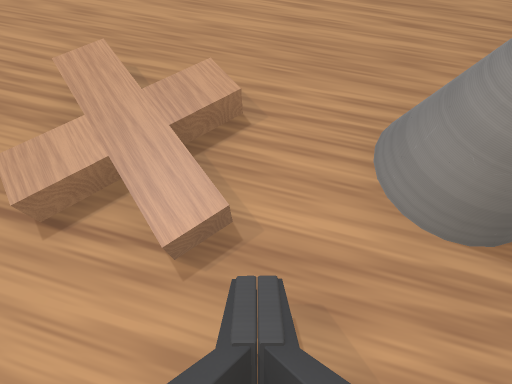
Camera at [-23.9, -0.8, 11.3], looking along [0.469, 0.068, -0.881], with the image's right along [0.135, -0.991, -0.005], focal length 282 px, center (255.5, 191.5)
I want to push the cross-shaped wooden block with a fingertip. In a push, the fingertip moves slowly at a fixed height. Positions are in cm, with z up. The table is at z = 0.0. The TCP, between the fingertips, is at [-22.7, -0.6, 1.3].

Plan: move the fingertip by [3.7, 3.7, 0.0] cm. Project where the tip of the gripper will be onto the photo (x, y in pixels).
[178, 193]

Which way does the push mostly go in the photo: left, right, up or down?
up

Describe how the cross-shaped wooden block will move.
It slides along with almost no turn.
